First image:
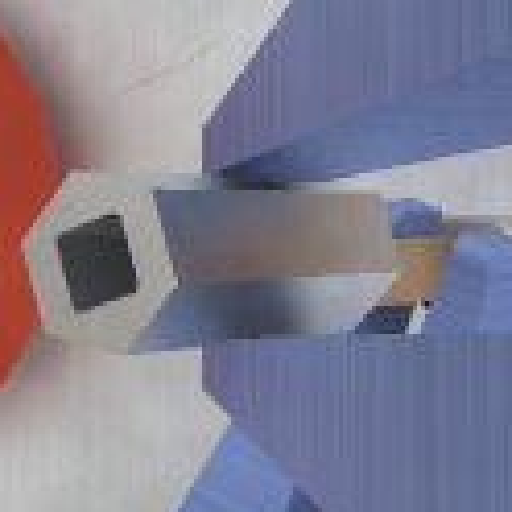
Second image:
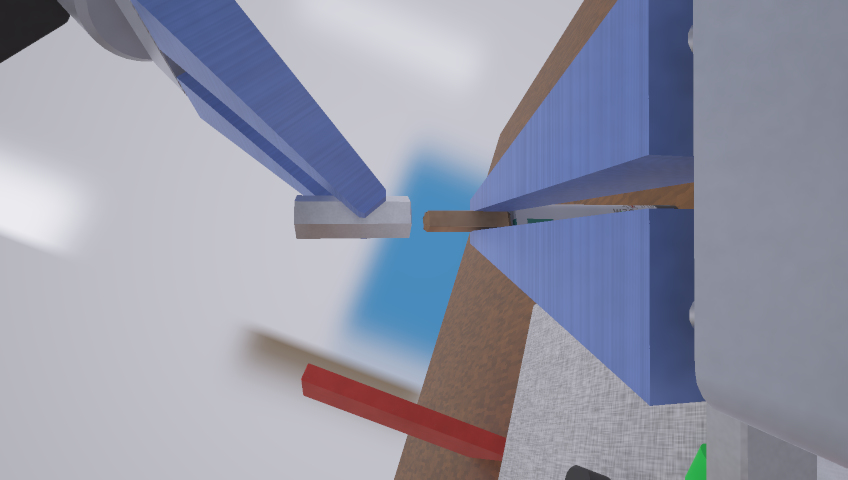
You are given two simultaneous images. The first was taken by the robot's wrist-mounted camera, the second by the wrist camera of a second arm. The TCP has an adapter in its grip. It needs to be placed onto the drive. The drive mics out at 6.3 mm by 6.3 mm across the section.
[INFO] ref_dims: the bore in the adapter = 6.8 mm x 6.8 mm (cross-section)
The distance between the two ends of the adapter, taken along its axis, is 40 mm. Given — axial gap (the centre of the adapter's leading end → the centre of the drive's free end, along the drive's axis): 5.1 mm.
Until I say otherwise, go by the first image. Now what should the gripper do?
Turn the adapter 22° clockwise, as seen from its tail end. Shift the adapter 2.1 mm toward the bottom of the picture and 2.8 mm to the far side. Then slide it straight on.
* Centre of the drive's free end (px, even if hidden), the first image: x=330, y=274
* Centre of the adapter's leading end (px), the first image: x=331, y=253
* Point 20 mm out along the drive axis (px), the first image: x=228, y=280
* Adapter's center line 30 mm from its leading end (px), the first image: x=162, y=260
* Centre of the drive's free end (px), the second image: x=424, y=221
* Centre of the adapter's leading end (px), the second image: x=408, y=216
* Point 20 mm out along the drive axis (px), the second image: x=368, y=221
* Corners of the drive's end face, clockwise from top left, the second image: x=424, y=211, x=425, y=225, x=423, y=230, x=422, y=216
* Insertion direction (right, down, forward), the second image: [0.98, 0.00, 0.17]
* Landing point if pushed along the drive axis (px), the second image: x=422, y=216
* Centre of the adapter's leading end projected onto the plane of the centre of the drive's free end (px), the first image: x=355, y=252
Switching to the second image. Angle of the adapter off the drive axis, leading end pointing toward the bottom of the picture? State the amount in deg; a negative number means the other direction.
0
